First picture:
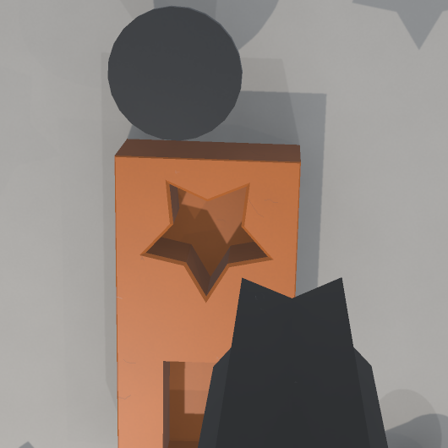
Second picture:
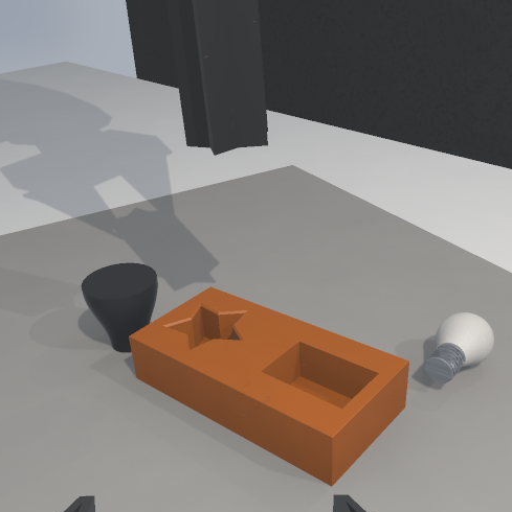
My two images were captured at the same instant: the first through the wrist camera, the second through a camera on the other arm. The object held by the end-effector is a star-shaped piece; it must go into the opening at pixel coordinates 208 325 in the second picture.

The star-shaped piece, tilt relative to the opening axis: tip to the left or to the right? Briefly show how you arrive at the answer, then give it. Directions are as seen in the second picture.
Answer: Tip at (231, 141)
50 mm back along its center line: (218, 22)
If it were straight, that would be at (222, 22)
The difference has a component of 3.8 px to the left
At about 2.42 px/mm, that's 3.8 / 2.42 = 1.6 mm
Its rear end leans asin(1.6 / 50) = 2° that way, so its tip points to the right
=> right

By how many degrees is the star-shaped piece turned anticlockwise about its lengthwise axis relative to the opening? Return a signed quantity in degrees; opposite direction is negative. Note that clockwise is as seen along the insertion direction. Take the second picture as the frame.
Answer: 2

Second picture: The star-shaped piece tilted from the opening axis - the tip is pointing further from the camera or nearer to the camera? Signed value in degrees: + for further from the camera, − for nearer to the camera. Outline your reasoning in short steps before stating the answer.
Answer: If it were straight, the star-shaped piece would be seen about 74° from end-on
It's seen about 75° from end-on
Its rear end leans 75 - 74 = 1° further from the camera, so its tip points nearer to the camera
=> -1

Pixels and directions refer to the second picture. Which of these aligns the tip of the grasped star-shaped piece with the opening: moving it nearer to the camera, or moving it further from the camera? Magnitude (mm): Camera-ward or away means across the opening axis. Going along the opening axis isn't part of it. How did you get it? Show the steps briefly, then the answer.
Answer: The second picture: tip at (231, 141), opening at (208, 325)
The first picture: tip at (292, 342), opening at (206, 236)
Let g be the gap along the axis, d the offset away from the second picture's camera, and s the offset to the right in the second picture
s ≈ 18.7 mm
In the second picture it looks 81.5 mm out along the axis: 0.84 g + 0.54 d - 0.02 s = 81.5
In the first picture it looks 19.9 mm out along the axis: 0.31 g - 0.8 d + 0.52 s = 19.9
Solving: g = 84.6 mm, d = 20.1 mm
=> 20.1 mm nearer

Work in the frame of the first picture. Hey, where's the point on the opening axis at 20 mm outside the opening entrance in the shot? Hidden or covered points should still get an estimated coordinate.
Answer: (201, 256)

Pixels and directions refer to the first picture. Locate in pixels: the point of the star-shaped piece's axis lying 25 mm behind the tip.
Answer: (292, 383)

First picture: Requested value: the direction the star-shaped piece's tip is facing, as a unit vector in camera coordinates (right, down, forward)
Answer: [0.00, -0.23, 0.97]

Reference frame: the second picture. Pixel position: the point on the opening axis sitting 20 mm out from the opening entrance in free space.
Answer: (204, 290)

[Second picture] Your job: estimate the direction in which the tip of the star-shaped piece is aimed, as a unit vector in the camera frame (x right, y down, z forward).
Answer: [0.12, 0.87, 0.48]

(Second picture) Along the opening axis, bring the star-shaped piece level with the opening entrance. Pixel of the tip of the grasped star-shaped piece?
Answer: (243, 301)

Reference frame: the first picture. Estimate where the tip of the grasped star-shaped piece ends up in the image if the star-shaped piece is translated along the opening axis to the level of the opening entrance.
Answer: (290, 237)
